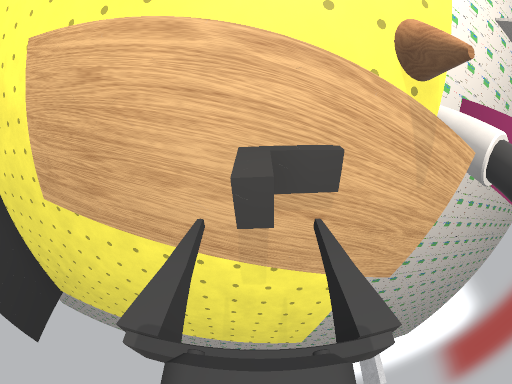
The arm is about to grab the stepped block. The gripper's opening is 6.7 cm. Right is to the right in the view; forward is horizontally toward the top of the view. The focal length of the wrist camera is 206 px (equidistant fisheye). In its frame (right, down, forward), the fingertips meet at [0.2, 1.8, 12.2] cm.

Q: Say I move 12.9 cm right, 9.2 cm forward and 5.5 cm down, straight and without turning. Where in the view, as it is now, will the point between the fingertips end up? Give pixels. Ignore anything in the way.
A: [414, 86]

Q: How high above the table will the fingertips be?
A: 2.2 cm

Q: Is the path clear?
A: Yes

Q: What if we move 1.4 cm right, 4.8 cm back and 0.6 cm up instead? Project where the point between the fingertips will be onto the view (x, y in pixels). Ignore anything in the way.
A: [276, 276]

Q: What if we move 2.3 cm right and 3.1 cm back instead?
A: [292, 256]

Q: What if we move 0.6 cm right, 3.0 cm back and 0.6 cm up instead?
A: [268, 262]

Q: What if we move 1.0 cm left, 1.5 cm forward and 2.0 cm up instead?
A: [238, 225]

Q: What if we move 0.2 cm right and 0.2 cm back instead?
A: [262, 225]

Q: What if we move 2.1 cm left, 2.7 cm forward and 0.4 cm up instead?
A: [218, 187]

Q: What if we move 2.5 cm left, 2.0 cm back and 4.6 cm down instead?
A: [228, 205]

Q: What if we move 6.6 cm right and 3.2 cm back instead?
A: [347, 254]
